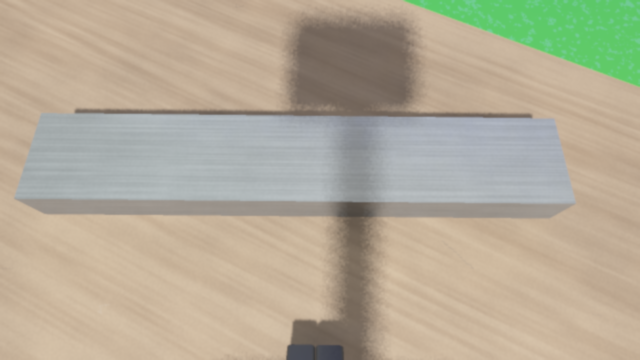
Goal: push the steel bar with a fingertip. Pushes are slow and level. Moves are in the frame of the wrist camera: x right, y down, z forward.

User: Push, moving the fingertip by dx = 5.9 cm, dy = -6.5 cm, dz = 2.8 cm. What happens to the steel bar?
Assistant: It slides, and turns counterclockwise by about 15° (seen from above).

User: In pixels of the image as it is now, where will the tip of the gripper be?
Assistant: (467, 154)

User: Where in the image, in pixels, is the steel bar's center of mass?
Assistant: (298, 166)

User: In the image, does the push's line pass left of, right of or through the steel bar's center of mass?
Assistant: Right of it
